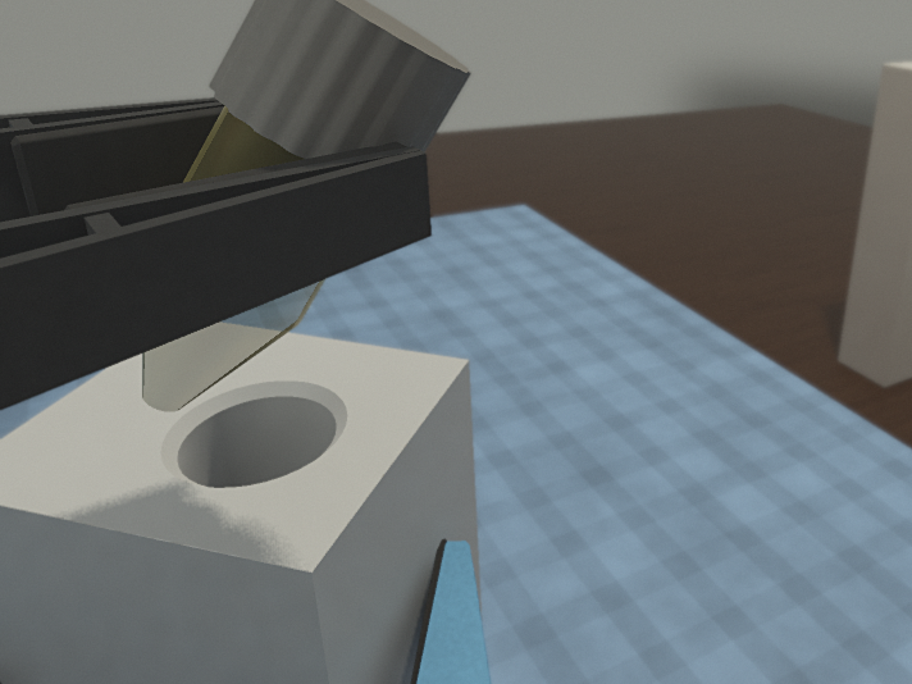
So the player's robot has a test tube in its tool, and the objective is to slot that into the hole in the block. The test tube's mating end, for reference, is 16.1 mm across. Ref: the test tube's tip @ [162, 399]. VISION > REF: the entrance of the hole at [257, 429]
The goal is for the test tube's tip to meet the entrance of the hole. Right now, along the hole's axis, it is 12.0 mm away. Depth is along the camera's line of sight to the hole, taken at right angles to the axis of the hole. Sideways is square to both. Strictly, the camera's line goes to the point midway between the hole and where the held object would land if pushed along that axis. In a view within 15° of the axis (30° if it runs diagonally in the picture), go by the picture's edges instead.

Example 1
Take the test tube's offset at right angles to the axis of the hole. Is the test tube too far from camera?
No

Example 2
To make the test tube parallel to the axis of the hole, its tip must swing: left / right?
Right

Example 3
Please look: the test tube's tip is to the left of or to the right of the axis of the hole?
Left

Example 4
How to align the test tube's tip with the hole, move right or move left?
Right

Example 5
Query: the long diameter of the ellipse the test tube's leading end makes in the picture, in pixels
42

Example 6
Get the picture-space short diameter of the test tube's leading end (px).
22

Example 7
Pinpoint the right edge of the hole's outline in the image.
[333, 408]

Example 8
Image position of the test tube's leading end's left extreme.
[142, 395]

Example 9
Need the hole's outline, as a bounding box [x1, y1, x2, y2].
[175, 387, 334, 478]

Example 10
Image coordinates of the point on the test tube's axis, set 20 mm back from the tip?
[253, 240]

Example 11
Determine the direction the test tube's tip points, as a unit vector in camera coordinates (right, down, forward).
[-0.53, 0.83, 0.14]

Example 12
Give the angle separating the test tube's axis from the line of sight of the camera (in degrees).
58

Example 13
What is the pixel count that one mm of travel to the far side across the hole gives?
4.6

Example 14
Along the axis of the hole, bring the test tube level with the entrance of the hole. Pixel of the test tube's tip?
[183, 491]

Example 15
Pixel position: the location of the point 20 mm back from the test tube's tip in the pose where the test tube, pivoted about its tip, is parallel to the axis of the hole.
[122, 222]
